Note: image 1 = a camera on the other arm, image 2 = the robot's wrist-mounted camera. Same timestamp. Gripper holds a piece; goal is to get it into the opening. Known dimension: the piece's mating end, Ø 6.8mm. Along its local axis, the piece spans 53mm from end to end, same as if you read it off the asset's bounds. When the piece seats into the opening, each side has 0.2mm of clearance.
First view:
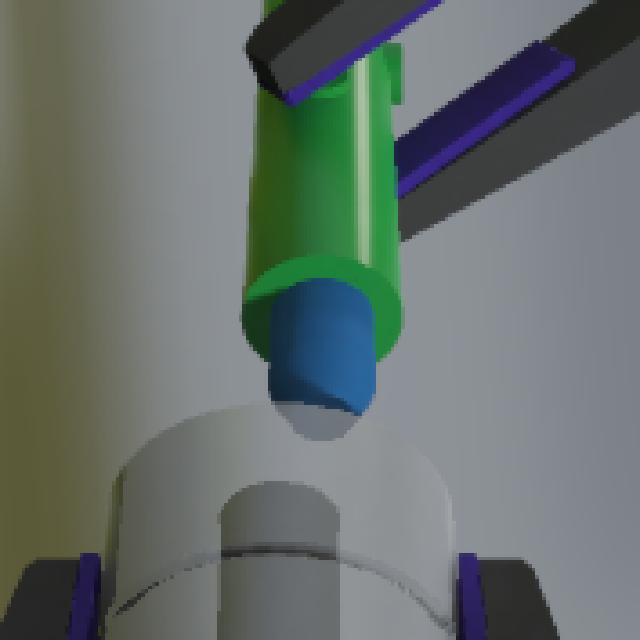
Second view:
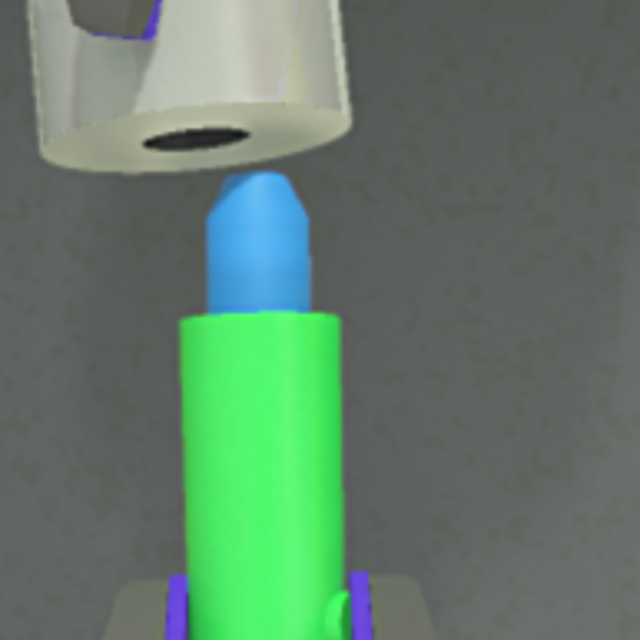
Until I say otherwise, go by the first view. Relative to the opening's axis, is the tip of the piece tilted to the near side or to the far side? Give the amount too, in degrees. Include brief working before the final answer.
Tip at x=321, y=418
30 mm back along its center line: x=323, y=134
If it were straight, that would be at x=319, y=108
The difference has a component of 25.5 px to the far side
At about 10.79 px/mm, that's 25.5 / 10.79 = 2.4 mm
Its rear end leans asin(2.4 / 30) = 5° that way, so its tip points to the near side
So: 5° to the near side

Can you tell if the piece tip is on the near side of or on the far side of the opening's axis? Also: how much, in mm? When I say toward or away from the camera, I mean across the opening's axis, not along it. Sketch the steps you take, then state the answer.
The first view: tip at x=321, y=418, opening at x=279, y=521
The second view: tip at x=256, y=177, opening at x=195, y=139
Let g be the gap along the axis, d the offset away from the first view's camera, and s the offset to the right in the first view
s ≈ 2.6 mm
In the first view it looks 6.3 mm out along the axis: 0.76 g - 0.65 d + 0.01 s = 6.3
In the second view it looks 3.7 mm across the axis (right is positive): -0.92 d - 0.39 s = 3.7
Solving: g = 3.9 mm, d = -5.1 mm
So: 5.1 mm to the near side

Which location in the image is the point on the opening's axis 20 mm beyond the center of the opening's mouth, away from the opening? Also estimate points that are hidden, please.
x=282, y=296

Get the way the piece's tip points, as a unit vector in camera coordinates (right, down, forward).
[-0.03, 0.62, -0.78]

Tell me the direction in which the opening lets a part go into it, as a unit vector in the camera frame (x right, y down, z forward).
[-0.02, 0.68, -0.73]

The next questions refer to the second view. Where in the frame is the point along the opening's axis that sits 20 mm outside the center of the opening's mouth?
x=224, y=428

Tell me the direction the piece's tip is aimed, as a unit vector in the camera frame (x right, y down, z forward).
[-0.02, -0.99, 0.11]

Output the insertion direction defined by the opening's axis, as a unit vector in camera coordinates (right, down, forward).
[-0.10, -0.99, 0.13]

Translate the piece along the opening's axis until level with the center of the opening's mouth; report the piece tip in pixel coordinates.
x=250, y=121

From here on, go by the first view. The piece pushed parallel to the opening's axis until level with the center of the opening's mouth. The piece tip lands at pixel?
x=321, y=465

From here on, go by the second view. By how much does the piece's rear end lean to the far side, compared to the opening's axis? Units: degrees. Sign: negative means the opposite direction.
+1
